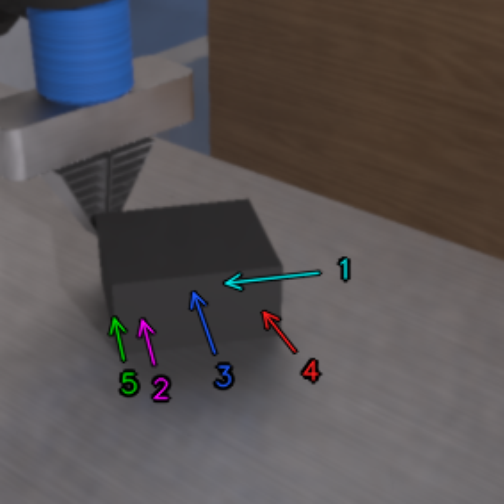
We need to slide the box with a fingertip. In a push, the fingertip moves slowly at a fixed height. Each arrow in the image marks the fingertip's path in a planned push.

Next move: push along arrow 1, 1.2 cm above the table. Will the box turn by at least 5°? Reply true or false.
false
